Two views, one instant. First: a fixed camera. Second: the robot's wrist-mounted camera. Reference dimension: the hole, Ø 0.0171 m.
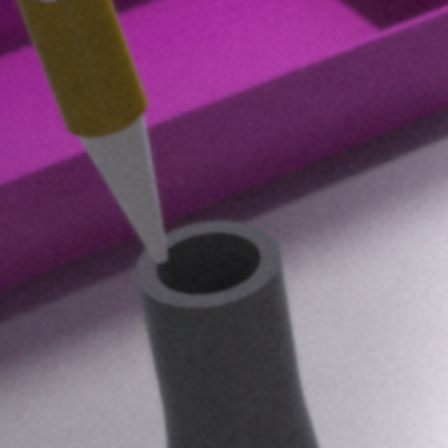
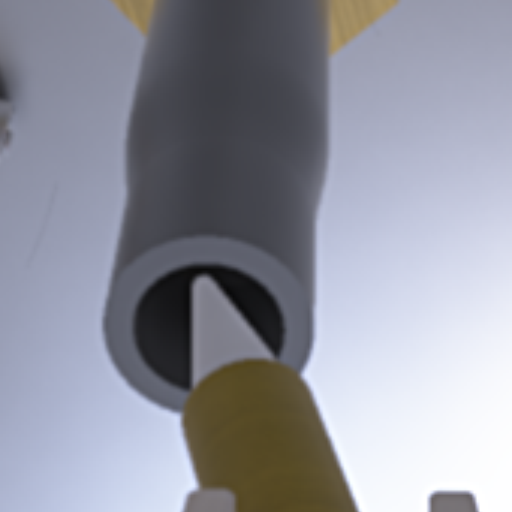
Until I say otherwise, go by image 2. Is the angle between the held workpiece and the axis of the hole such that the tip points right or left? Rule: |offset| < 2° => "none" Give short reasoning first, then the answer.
Tip at [203, 285]
30 mm back along its center line: [257, 440]
If it were straight, that would be at [185, 444]
The difference has a component of 71.0 px right
At about 10.79 px/mm, that's 71.0 / 10.79 = 6.6 mm
Its rear end leans asin(6.6 / 30) = 13° that way, so its tip points left
So: Left
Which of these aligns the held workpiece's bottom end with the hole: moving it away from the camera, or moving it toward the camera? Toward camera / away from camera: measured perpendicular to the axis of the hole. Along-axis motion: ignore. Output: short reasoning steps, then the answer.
Image 2: tip at [203, 285], hole at [208, 330]
Image 1: tip at [161, 259], hole at [208, 263]
Let g be the gap along the axis, d the offset away from image 2's camera, and s the offset to the right in image 2
s ≈ -1.1 mm
In image 2 it looks -4.7 mm out along the axis: 0.51 g + 0.86 d = -4.7
In image 1 it looks 1.8 mm out along the axis: 0.82 g + 0.34 d + 0.47 s = 1.8
Solving: g = 6.8 mm, d = -9.5 mm
So: Away
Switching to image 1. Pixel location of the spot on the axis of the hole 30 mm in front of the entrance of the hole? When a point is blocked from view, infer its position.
[179, 107]
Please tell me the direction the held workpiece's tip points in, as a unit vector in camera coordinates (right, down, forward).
[0.23, 0.83, 0.50]
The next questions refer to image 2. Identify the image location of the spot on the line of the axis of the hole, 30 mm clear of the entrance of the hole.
[192, 486]
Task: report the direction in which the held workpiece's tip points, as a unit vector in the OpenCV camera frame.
[-0.22, -0.53, 0.82]
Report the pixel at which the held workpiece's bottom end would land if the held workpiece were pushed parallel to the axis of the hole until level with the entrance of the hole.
[206, 253]
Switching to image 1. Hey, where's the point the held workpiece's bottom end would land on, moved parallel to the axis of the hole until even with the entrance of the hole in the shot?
[168, 294]
